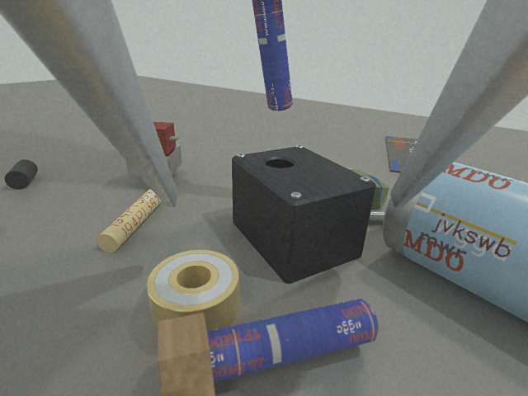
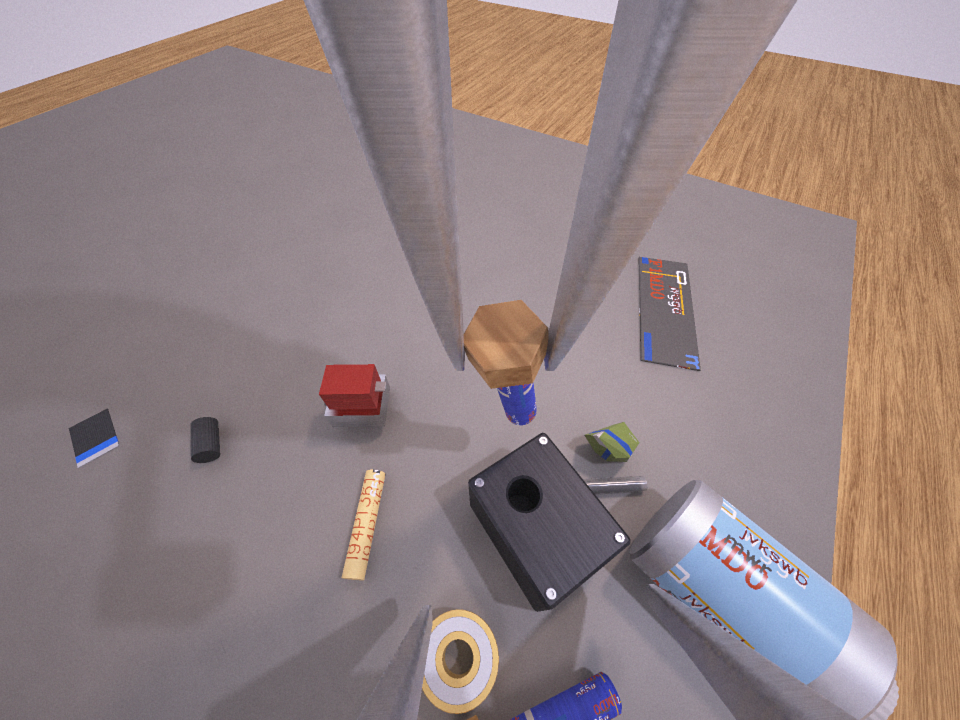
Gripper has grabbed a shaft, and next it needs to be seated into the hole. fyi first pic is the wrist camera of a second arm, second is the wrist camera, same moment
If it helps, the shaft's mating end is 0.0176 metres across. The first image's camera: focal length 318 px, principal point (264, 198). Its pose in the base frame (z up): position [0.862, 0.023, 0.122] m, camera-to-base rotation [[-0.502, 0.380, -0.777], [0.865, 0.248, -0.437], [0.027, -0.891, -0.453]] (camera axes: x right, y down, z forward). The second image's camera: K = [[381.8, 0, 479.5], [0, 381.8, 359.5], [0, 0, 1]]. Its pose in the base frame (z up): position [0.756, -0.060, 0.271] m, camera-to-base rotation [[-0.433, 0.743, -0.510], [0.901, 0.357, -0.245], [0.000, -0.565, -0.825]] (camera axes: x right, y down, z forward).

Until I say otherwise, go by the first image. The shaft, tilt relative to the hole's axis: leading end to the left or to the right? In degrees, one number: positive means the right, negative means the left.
10.0

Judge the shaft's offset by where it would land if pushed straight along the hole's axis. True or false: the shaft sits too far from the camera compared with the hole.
True

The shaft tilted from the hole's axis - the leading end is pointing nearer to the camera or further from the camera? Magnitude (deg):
6.9° further

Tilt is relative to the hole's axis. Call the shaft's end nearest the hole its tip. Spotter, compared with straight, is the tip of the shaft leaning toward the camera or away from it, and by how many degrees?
Away from the camera, 6.9°
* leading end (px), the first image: (280, 107)
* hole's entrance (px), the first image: (279, 162)
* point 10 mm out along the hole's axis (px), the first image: (280, 146)
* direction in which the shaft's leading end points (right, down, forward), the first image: [0.15, 0.83, 0.54]
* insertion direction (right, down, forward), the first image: [-0.03, 0.89, 0.45]
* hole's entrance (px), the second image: (524, 493)
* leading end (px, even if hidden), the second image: (521, 411)
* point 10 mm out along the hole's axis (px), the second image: (526, 488)
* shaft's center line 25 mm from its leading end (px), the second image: (517, 394)
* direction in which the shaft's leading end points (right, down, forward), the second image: [0.17, 0.45, 0.88]
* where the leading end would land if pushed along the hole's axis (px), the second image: (517, 430)
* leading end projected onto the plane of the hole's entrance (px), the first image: (278, 143)
